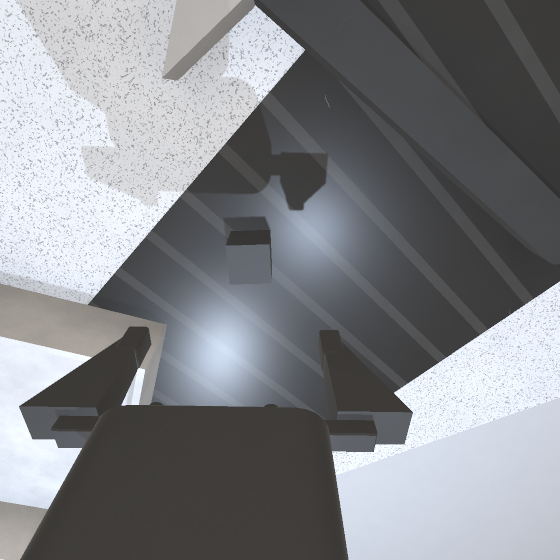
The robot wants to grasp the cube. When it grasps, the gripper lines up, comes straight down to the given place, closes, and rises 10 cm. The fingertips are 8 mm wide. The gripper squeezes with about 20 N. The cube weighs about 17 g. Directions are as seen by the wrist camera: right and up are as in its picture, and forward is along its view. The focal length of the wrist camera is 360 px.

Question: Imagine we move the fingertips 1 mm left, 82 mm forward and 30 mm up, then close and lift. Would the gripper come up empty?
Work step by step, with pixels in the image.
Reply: Open fingertips: [192, 272] and [303, 275]
Their height above the table: 13 mm
Way in: clear.
The fingers overlap it by 14 mm from their tips.
Width at the pads: 26 mm
Once gripped, the pads press on it head-on.
Weight: about 17 g
Center of mass: [250, 256], 13 mm horizontally from the middle of where it's gripped
The pads can hold that.
Answer: No.

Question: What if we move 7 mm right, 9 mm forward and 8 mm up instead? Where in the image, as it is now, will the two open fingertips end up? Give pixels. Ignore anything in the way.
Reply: [172, 314] and [330, 318]

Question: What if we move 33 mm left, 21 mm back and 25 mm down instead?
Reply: [44, 409] and [238, 412]

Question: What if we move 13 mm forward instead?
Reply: [160, 331] and [315, 334]

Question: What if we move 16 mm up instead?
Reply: [151, 299] and [319, 303]

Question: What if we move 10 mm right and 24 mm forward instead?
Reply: [185, 328] and [332, 331]

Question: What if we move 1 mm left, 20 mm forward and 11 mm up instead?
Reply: [163, 308] and [312, 311]

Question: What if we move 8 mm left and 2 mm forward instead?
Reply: [134, 335] and [300, 338]
